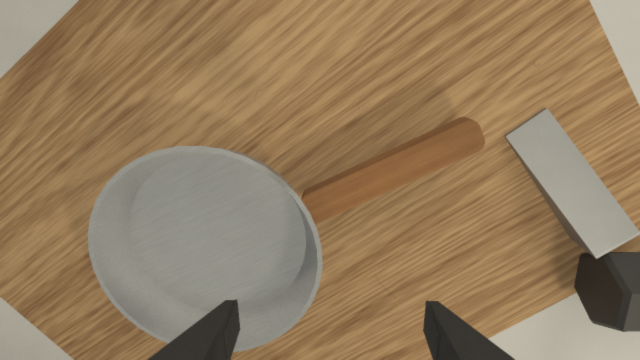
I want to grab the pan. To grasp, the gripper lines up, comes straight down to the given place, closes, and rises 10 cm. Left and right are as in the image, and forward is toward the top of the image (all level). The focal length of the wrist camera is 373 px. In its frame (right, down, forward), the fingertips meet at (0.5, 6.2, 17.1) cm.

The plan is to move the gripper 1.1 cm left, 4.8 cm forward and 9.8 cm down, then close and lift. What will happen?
A finger hits the pan on the way in.
